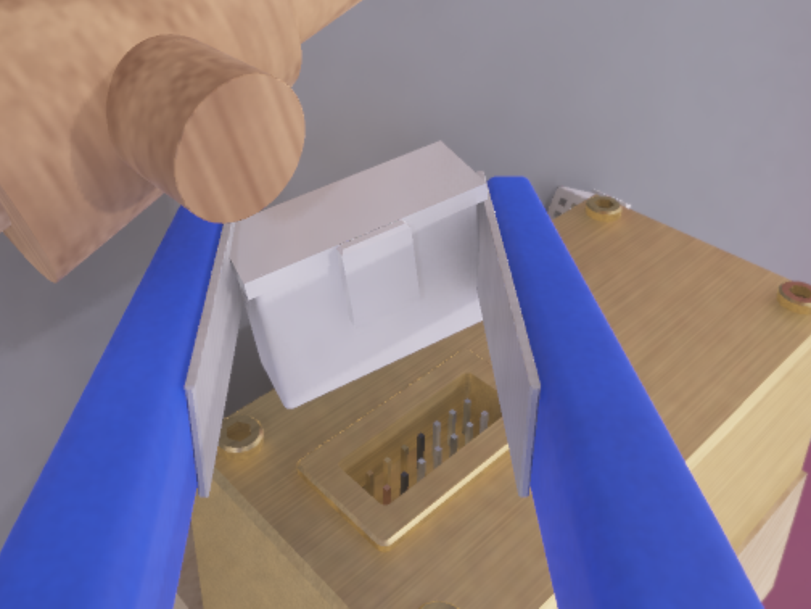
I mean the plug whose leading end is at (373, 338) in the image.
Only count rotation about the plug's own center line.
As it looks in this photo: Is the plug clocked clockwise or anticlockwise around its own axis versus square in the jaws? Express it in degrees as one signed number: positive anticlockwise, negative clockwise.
+25.3
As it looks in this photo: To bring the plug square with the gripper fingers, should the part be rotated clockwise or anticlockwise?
clockwise
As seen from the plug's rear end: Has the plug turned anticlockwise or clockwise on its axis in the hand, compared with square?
anticlockwise
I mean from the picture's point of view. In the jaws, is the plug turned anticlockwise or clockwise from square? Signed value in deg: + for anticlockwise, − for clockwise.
+25.3
